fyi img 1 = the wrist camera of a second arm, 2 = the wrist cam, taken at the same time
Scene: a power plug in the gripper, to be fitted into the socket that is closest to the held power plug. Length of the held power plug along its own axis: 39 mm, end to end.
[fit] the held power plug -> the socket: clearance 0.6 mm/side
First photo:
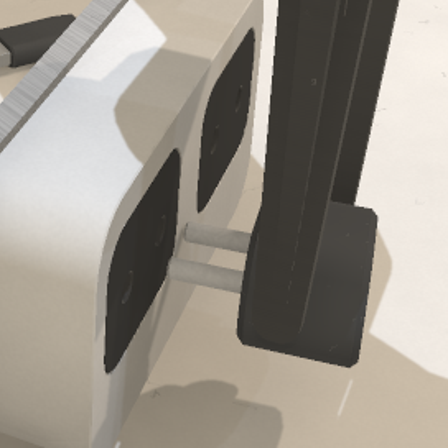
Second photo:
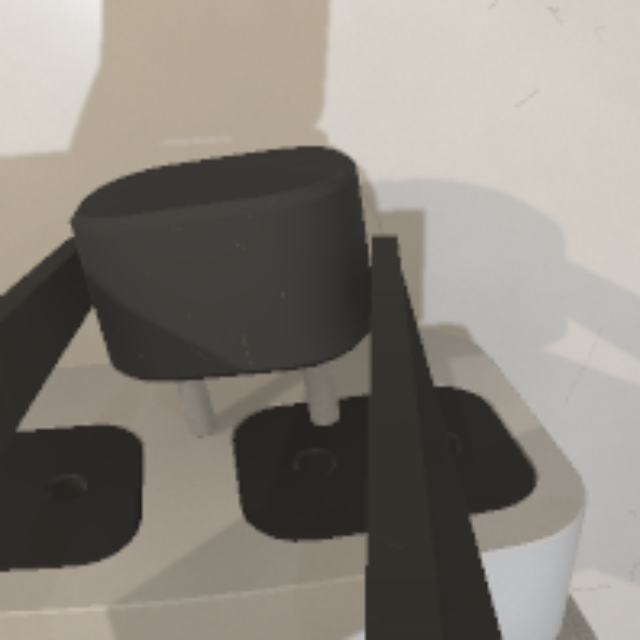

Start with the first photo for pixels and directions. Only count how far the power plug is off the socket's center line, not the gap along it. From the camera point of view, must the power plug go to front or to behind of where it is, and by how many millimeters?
To front, 17.5 mm
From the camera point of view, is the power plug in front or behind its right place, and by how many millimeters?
Behind, 17.5 mm
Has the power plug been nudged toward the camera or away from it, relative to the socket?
Away from it
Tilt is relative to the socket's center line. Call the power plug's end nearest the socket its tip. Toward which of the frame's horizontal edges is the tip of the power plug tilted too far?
Toward the bottom edge
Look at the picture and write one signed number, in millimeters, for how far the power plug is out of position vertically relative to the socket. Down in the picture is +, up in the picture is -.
-3.6 mm
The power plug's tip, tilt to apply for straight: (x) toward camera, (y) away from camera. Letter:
y
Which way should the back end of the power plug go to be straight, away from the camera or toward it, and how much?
Toward the camera, 6 degrees.
